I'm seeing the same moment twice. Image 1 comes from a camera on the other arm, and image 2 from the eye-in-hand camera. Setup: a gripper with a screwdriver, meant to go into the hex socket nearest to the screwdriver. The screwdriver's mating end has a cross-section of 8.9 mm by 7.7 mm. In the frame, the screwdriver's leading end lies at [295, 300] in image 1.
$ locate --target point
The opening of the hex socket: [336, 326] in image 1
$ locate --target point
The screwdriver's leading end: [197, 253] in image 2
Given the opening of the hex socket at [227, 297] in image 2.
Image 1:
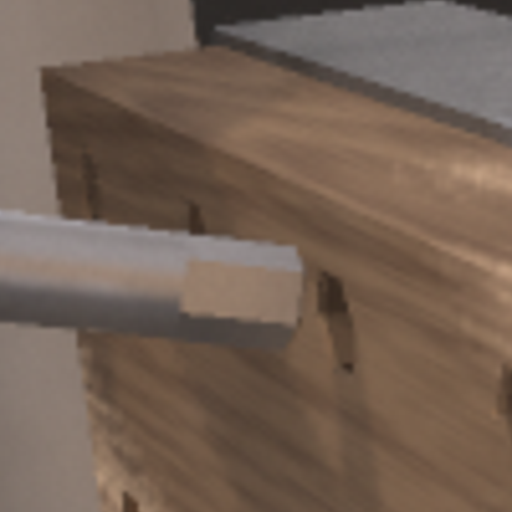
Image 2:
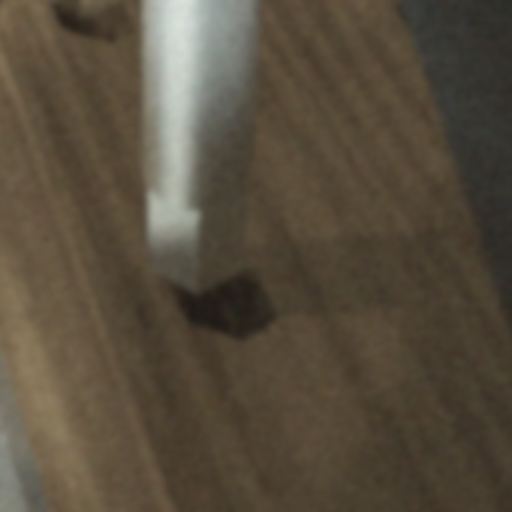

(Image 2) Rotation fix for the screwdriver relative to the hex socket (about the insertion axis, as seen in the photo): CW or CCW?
CCW
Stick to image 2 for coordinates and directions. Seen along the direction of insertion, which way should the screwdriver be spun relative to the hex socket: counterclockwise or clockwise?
It should be spun counterclockwise.
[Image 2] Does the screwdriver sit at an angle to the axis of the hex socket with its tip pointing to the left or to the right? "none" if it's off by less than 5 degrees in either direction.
right
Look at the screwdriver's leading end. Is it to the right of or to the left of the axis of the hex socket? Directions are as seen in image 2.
left
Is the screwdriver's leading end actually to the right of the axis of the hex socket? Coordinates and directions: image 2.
no
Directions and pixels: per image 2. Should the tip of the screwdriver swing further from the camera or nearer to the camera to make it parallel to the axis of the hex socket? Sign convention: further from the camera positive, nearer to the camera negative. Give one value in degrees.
-14
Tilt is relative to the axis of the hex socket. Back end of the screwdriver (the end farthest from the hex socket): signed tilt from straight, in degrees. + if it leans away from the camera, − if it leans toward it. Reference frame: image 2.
-14°
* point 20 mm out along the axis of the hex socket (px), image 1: [98, 369]
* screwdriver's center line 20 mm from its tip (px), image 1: [47, 271]
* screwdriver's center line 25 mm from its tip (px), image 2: [202, 26]
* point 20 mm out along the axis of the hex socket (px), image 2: [288, 96]
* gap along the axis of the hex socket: 3.6 mm
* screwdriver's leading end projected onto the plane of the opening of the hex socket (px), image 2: [187, 287]
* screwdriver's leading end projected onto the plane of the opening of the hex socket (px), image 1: [337, 292]
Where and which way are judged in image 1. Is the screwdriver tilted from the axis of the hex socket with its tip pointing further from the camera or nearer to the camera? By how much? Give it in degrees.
nearer, 3 degrees
